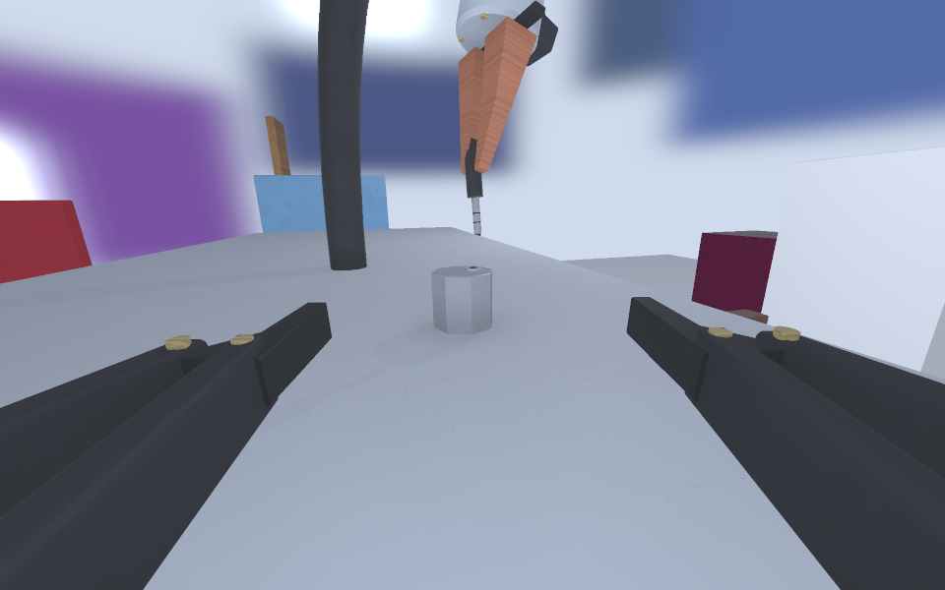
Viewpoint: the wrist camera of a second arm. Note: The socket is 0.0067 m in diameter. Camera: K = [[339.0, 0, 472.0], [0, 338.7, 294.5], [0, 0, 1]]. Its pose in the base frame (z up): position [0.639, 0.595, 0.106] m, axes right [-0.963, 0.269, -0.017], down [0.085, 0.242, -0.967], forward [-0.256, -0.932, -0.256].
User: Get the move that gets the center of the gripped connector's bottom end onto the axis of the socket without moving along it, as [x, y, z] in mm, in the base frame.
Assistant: [4.3, -0.6, 0.0]
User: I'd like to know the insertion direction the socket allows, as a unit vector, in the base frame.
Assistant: [0.00, 0.00, -1.00]
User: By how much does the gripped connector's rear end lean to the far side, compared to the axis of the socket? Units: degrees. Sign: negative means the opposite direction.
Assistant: 5.6
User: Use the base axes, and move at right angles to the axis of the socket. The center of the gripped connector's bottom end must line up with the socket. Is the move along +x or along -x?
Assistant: +x
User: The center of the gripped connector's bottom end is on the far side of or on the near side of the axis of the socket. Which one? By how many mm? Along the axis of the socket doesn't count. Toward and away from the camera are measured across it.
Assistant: Unclear from this view: somewhere between 3.0 mm to the near side and 18.0 mm to the far side. A closer look or another angle would help.
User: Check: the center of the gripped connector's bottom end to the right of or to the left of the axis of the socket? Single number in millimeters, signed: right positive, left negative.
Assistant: 4.3
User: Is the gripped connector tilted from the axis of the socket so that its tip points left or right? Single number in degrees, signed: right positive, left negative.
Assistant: 3.5
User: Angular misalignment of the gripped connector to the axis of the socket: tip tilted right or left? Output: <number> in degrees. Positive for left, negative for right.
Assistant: -3.5
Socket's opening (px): x=473, y=267
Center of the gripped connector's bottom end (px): x=477, y=234
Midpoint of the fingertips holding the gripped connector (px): x=474, y=173
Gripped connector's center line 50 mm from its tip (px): x=473, y=171
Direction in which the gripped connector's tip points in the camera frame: [0.08, 0.98, 0.16]
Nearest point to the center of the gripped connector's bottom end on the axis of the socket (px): x=472, y=234
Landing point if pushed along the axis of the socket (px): x=478, y=267
